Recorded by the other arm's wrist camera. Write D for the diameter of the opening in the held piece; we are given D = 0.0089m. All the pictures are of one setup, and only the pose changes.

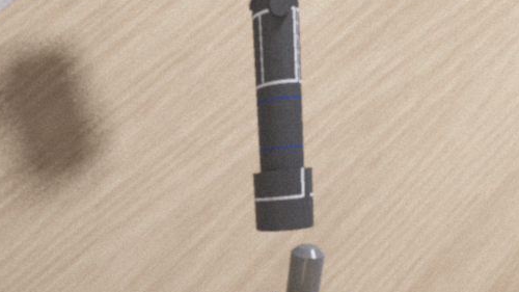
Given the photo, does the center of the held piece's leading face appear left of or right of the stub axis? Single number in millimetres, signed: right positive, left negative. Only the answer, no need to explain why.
-6.4

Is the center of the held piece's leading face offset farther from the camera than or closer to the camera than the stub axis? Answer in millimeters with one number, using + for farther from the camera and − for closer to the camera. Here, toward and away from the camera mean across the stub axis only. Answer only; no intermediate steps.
+8.5

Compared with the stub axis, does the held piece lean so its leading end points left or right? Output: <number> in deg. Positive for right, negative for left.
+9

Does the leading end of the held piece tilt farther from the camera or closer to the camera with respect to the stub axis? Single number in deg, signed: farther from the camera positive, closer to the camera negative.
-10
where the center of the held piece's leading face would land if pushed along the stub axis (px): [283, 234]

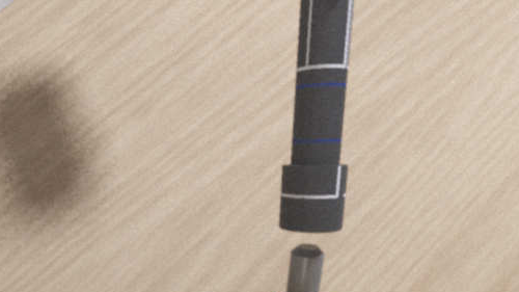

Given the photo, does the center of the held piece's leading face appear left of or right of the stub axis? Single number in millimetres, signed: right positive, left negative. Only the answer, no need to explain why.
-0.2

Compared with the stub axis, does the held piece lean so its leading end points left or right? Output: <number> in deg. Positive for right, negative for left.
+3

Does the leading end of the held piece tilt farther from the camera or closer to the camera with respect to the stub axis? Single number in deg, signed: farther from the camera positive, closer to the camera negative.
-7
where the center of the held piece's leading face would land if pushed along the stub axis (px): [307, 246]

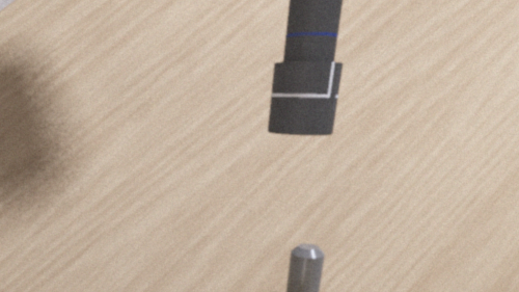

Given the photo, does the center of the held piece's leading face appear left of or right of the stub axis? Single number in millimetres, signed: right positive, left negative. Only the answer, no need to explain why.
-5.4

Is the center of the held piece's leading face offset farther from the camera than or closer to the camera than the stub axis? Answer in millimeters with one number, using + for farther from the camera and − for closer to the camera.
+4.0

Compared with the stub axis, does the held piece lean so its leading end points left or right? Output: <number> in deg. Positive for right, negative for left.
0

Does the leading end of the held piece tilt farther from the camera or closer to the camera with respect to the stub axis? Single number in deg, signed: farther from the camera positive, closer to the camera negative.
-2
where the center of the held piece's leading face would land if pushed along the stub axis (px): [287, 239]

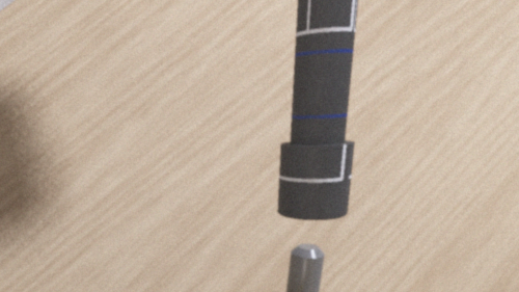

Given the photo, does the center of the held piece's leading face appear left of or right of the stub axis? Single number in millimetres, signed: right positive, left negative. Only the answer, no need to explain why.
-0.3

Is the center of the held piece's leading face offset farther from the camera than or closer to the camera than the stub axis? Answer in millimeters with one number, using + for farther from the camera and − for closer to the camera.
-9.7

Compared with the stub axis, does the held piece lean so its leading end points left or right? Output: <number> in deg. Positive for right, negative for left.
+3

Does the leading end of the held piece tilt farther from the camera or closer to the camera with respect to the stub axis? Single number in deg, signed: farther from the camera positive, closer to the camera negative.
-2
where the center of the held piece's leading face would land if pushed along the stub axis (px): [305, 259]

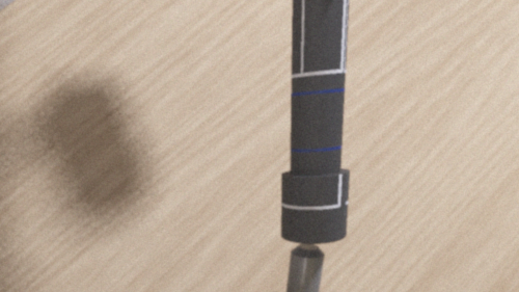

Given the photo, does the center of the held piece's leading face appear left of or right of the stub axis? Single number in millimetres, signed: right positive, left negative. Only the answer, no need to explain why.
+0.7

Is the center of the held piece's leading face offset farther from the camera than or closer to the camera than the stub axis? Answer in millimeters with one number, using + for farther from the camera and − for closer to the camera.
-3.2

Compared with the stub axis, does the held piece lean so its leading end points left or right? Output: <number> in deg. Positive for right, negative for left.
+6

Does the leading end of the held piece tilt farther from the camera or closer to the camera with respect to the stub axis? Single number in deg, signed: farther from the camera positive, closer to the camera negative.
-2
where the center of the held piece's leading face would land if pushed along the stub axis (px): [310, 250]
